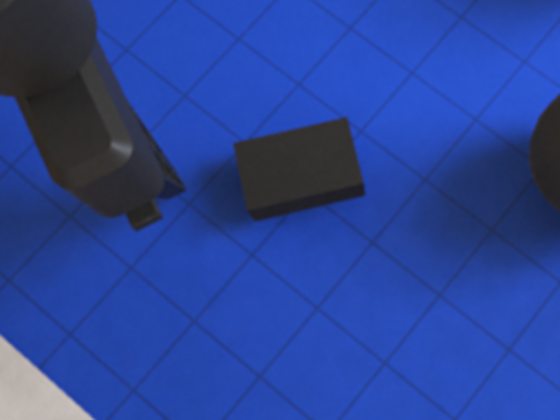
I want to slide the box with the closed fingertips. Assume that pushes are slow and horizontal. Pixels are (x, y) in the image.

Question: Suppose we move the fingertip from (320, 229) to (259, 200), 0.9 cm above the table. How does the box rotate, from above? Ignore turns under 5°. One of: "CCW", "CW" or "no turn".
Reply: CW
